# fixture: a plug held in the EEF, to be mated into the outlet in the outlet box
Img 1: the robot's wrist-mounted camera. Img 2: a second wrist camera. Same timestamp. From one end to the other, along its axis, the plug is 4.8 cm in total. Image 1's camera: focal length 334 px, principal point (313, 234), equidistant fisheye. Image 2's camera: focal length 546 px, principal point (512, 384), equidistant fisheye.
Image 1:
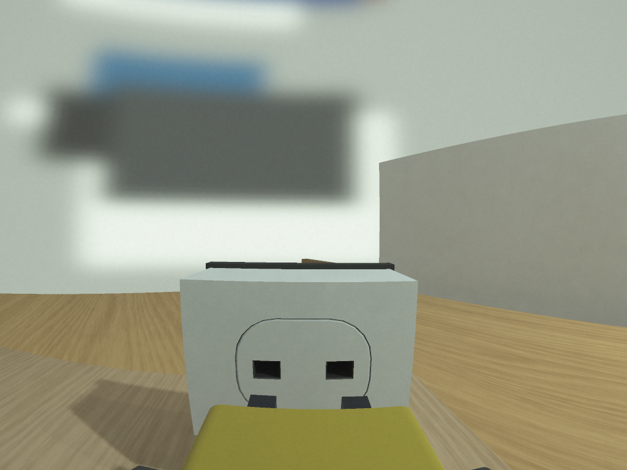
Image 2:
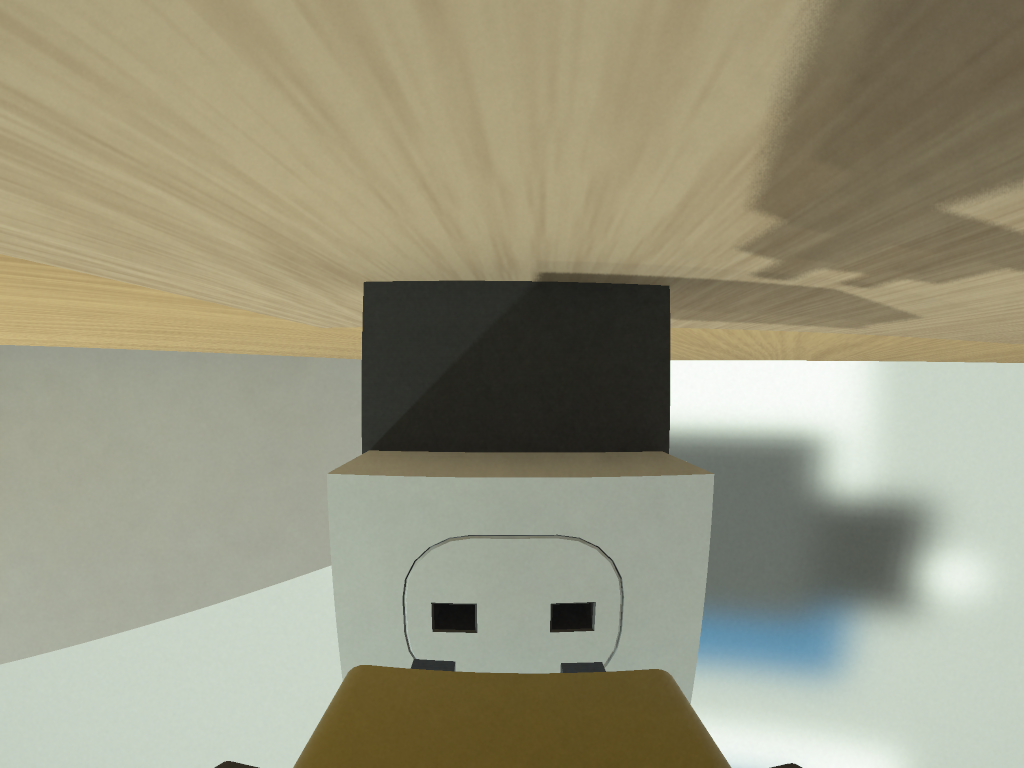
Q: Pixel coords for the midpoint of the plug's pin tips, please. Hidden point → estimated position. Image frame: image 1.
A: (308, 402)

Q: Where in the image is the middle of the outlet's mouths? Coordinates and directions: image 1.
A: (303, 370)

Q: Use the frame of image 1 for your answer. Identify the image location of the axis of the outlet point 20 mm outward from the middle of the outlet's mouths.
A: (302, 402)

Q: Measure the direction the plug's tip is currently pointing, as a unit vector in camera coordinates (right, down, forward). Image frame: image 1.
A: [-0.03, -0.05, 1.00]

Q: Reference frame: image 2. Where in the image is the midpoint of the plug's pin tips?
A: (507, 672)

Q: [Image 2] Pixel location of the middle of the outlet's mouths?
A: (513, 618)

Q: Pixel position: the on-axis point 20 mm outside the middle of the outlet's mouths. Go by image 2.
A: (517, 672)

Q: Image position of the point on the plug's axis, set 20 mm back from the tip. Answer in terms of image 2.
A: (510, 747)

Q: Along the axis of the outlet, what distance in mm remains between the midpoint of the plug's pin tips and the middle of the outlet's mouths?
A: 20 mm

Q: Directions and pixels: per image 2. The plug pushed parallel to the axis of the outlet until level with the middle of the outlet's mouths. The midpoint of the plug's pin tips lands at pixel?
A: (505, 618)

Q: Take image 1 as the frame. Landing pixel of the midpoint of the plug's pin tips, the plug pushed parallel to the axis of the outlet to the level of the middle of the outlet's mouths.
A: (308, 370)

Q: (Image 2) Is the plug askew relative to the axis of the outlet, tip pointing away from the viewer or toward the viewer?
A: Away

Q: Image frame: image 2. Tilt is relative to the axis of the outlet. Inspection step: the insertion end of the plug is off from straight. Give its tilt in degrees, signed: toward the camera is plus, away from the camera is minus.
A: -2.7°

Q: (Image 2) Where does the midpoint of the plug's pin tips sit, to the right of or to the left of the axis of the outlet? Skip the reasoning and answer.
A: Left

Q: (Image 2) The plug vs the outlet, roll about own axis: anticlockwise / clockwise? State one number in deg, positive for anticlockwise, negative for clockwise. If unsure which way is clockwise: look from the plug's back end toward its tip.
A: -1.2
